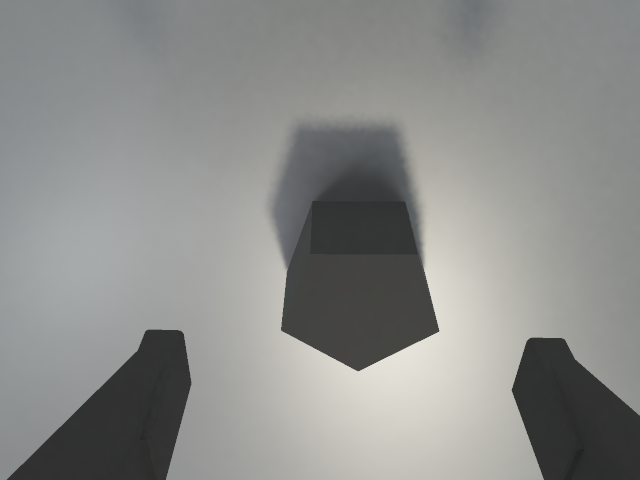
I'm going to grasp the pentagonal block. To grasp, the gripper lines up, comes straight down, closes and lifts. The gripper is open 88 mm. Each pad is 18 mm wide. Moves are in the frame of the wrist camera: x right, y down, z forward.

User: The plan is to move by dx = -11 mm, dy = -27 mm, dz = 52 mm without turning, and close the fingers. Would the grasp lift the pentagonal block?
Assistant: Yes.

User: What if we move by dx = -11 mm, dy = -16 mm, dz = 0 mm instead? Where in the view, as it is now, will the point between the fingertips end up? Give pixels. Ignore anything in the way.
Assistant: (312, 303)

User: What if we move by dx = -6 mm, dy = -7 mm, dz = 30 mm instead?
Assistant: (327, 318)
